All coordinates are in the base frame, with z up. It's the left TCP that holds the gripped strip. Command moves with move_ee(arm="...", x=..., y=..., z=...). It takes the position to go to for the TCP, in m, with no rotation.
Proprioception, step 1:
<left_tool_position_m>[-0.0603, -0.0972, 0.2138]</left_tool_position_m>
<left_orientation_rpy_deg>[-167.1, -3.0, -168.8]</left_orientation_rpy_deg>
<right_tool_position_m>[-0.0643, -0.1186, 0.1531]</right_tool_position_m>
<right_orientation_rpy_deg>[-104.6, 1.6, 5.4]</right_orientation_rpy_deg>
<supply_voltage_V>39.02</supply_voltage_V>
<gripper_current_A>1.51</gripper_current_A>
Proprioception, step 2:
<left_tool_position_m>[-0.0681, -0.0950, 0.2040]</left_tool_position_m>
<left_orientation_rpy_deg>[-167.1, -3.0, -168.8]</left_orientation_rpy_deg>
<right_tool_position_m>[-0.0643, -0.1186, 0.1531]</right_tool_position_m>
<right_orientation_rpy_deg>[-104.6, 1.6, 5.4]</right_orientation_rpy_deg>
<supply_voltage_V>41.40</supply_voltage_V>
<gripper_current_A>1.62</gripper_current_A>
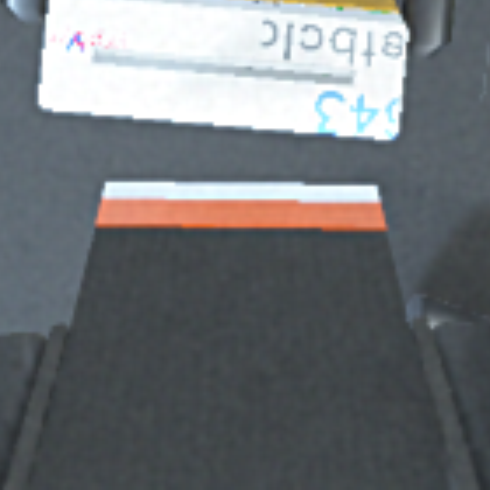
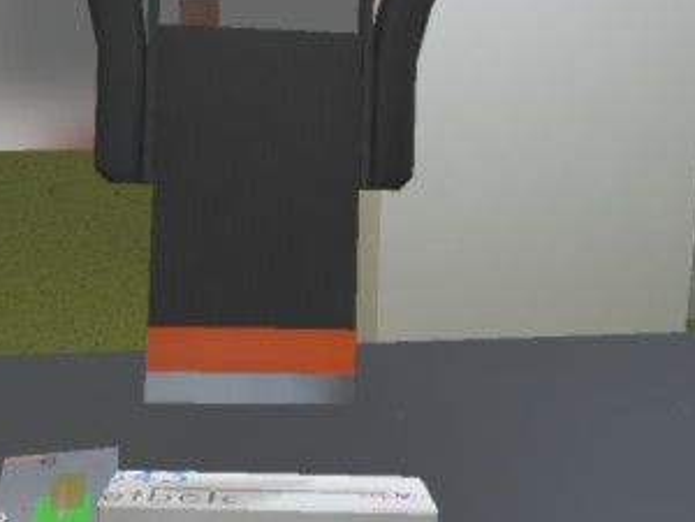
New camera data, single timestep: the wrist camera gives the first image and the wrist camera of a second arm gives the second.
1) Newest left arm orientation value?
[-167.1, -3.0, -168.8]
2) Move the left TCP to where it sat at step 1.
move_ee(arm="left", x=-0.0603, y=-0.0972, z=0.2138)
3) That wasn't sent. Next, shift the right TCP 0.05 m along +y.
move_ee(arm="right", x=-0.0643, y=-0.0686, z=0.1531)
